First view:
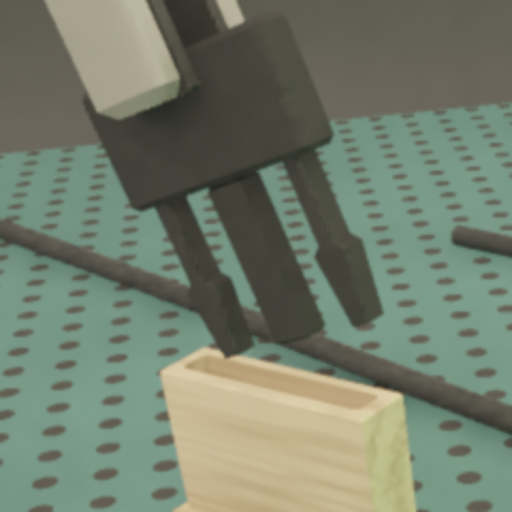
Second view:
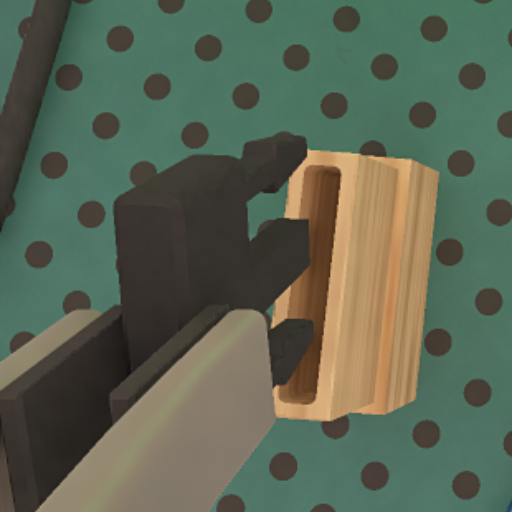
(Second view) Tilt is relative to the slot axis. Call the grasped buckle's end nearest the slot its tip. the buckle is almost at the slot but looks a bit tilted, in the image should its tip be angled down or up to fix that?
its tip should be angled down.
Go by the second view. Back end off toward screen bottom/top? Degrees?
Toward screen bottom, 20°
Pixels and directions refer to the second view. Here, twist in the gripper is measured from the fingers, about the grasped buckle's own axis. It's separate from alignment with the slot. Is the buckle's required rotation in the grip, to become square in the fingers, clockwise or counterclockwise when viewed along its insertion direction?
Counterclockwise
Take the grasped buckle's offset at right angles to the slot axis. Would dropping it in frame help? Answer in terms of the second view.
Yes
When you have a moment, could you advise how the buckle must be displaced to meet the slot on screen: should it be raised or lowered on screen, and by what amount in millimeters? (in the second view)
Lowered, 6 mm
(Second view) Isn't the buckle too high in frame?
Yes
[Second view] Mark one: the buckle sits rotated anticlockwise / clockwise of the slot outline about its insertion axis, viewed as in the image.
anticlockwise
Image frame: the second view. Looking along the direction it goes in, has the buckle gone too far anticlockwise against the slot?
Yes
